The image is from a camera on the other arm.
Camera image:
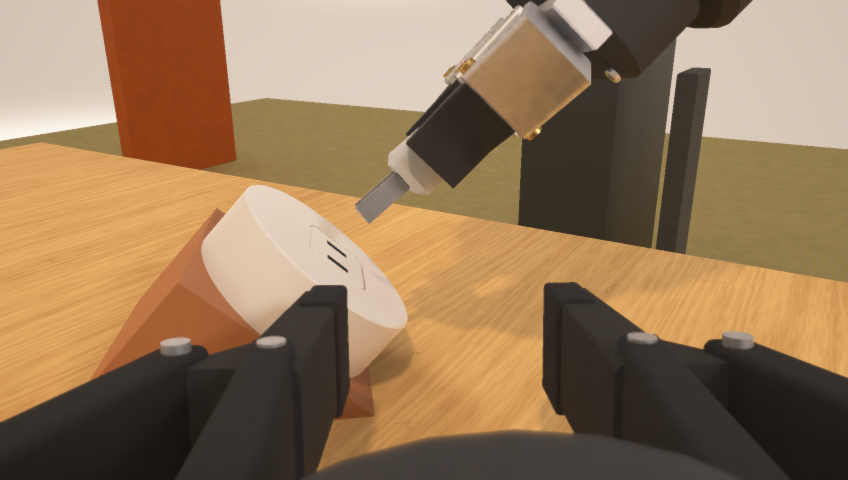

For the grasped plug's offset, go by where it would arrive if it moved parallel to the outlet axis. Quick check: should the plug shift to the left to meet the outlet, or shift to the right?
It should shift to the right.

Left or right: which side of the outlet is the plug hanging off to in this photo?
left

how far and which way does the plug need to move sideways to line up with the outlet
3.1 mm right

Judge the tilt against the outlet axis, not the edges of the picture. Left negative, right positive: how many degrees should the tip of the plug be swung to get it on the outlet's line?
7°

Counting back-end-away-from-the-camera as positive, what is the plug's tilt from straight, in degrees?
8 degrees
